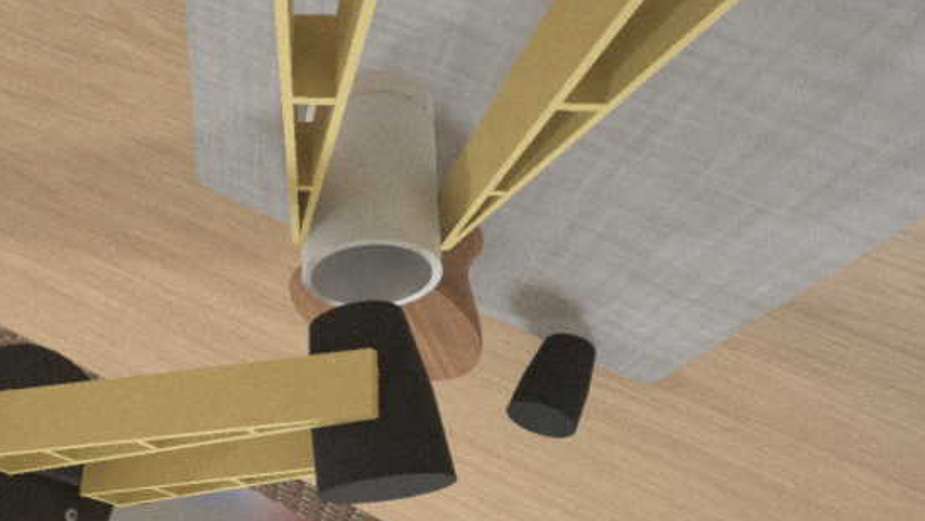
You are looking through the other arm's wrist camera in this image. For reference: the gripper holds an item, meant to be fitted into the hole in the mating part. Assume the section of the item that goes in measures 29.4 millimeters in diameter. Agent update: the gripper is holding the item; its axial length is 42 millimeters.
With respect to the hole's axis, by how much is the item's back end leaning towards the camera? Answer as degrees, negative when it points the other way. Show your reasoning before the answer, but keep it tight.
If it were straight, the item would be seen about 63° from end-on
It's seen about 66° from end-on
Its back end leans 66 - 63 = 3° further from the camera, so its leading end points nearer to the camera
Answer: -3
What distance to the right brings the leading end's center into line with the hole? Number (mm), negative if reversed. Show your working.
Leading end at (355, 322), hole at (370, 277)
Gap along the axis ≈ 12.6 mm
Pushed straight in, it lands at (355, 278)
Its miss has a component of 14.7 px to the left
Scale that way ≈ 4.03 px/mm
Offset = 14.7 / 4.03 = 3.6 mm
Answer: 3.6
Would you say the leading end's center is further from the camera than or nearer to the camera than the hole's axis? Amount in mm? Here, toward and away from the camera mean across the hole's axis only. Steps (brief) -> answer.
Leading end at (355, 322), hole at (370, 277)
Gap along the axis ≈ 12.6 mm
Pushed straight in, it lands at (355, 278)
Its miss has a component of 0.4 px further from the camera
Scale that way ≈ 2.0 px/mm
Offset = 0.4 / 2.0 = 0.2 mm
Answer: 0.2 mm further
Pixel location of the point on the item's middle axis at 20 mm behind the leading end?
(369, 397)
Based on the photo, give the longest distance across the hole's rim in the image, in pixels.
122
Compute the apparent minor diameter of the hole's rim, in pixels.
60
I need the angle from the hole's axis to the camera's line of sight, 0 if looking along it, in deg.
60
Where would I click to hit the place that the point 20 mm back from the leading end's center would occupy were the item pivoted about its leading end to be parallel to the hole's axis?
(356, 397)
